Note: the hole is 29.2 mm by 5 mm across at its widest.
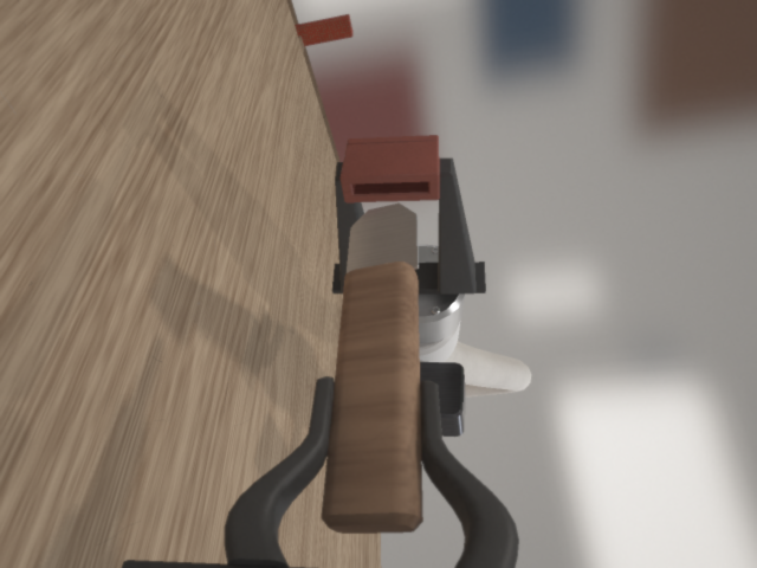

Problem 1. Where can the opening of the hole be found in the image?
x=390, y=189
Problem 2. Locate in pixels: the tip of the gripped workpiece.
x=383, y=206
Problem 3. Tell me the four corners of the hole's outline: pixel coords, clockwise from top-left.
x=351, y=185, x=428, y=182, x=428, y=193, x=353, y=195
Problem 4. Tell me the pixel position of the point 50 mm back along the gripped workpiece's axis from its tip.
x=379, y=318
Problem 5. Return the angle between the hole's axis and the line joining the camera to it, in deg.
39.5°
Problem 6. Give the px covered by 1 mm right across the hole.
2.6
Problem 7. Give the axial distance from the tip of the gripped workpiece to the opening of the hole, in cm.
0.8 cm
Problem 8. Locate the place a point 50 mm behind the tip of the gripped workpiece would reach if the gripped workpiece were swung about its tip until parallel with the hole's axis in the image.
x=373, y=315
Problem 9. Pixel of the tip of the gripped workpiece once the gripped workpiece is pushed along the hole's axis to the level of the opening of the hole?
x=385, y=192
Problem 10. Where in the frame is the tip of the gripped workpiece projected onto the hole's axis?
x=388, y=203
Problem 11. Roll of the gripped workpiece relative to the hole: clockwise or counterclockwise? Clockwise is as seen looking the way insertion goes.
Counterclockwise
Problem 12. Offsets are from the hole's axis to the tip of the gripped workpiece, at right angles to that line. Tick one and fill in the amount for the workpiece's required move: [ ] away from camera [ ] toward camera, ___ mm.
Toward camera, 2 mm
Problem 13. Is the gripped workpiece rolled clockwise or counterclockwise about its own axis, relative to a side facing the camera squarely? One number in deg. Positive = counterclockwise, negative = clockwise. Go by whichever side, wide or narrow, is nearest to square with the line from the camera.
19.5
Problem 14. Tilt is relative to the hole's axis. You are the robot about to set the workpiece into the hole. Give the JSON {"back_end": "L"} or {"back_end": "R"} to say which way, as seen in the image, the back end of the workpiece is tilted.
{"back_end": "R"}
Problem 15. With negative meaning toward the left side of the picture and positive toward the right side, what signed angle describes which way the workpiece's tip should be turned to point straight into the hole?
+2.4°
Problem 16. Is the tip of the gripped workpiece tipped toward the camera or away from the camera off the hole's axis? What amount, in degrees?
Toward, 1.4°
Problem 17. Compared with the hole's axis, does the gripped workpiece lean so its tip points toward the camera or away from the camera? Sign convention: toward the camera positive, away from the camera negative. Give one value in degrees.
1.4
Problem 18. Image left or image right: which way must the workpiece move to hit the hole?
Image right
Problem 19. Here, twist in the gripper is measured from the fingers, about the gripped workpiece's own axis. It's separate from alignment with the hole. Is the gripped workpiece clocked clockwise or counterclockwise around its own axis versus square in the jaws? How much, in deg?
Counterclockwise, 19.5°
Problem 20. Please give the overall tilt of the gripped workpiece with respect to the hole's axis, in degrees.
2.7°
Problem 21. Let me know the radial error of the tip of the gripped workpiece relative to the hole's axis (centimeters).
0.3 cm
